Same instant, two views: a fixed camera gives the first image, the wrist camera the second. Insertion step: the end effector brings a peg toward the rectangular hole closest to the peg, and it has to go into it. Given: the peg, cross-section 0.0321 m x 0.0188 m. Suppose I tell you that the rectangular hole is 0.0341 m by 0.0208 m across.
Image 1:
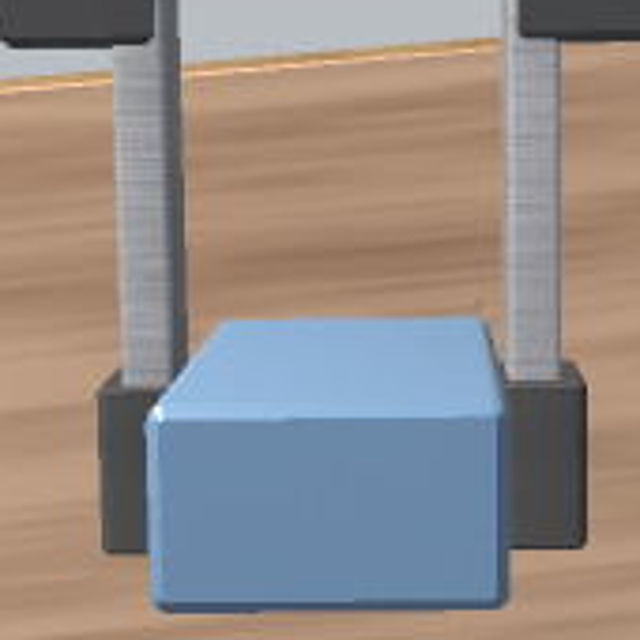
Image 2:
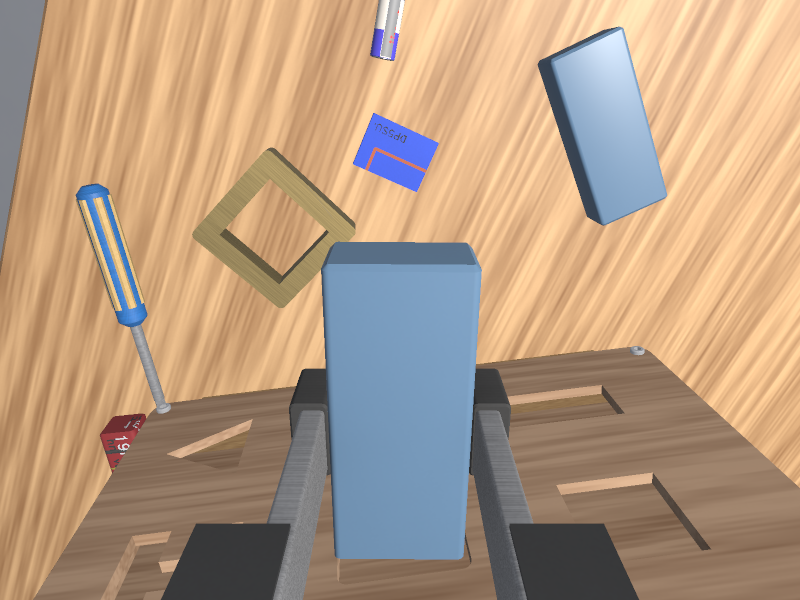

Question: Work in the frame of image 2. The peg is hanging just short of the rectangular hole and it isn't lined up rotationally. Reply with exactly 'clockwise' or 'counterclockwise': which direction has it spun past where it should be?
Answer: clockwise
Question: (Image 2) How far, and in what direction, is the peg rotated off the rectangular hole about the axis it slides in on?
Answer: 4 degrees clockwise
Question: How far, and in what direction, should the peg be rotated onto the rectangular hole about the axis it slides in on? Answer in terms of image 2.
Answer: 4 degrees counterclockwise
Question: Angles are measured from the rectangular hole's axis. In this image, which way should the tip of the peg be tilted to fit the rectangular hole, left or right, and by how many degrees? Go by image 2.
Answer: Right, 6 degrees
